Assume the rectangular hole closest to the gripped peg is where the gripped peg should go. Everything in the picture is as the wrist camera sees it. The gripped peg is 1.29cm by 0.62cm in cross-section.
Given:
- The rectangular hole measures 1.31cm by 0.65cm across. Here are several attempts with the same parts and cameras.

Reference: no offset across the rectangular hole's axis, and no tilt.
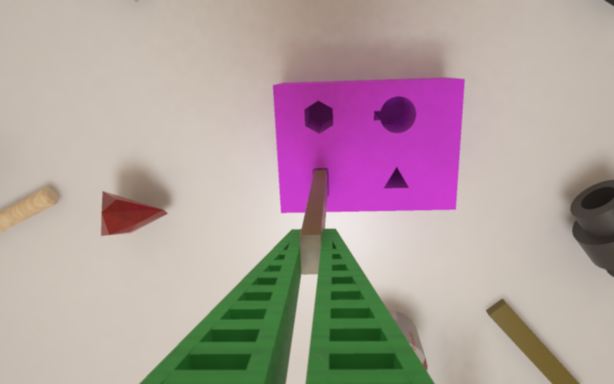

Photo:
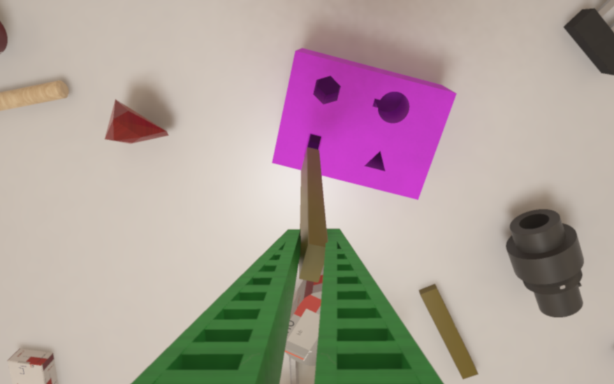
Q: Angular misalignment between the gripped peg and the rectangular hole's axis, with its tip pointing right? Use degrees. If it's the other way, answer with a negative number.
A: -5
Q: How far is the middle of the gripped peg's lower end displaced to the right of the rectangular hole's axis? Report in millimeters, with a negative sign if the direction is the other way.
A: 1.1
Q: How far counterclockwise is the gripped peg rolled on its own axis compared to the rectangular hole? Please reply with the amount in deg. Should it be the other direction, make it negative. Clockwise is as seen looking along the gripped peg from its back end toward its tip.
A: 0
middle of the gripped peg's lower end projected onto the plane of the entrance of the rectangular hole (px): (315,142)
